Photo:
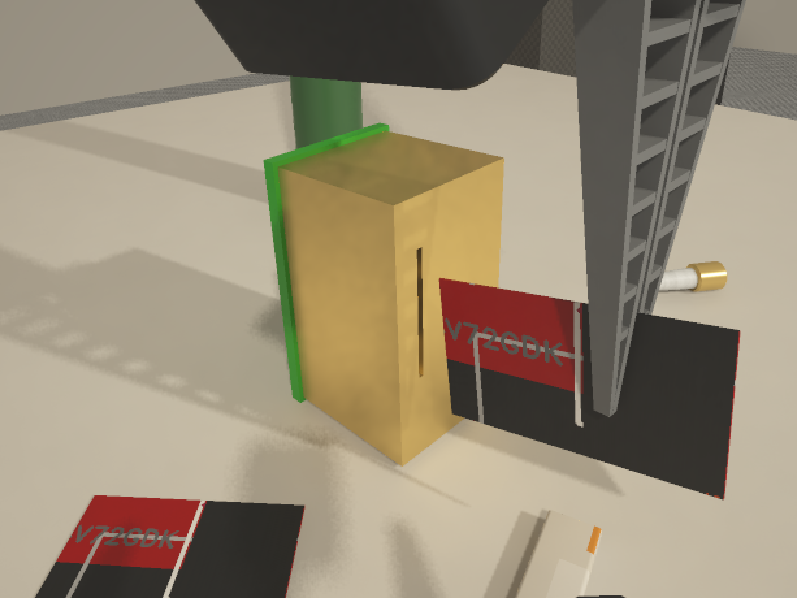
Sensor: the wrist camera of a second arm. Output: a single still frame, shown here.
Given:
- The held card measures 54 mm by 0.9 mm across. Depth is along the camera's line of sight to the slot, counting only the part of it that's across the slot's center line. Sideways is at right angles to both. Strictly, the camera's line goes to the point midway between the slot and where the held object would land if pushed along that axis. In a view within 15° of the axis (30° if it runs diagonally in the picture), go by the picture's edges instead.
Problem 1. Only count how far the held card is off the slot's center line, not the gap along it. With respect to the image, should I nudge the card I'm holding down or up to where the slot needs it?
up
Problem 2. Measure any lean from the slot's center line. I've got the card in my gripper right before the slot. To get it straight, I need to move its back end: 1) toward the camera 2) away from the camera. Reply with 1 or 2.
1
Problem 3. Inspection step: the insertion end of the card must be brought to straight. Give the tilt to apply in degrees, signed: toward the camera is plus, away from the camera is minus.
-4.1°
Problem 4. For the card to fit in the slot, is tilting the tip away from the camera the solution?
Yes
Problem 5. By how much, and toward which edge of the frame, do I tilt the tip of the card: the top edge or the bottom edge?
11.5° toward the top edge
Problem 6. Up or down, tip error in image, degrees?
Down 11.5°
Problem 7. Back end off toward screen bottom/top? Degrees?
Toward screen top, 11.5°
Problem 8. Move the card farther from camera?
Yes
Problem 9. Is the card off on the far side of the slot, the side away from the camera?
No
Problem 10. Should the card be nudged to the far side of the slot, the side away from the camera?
Yes
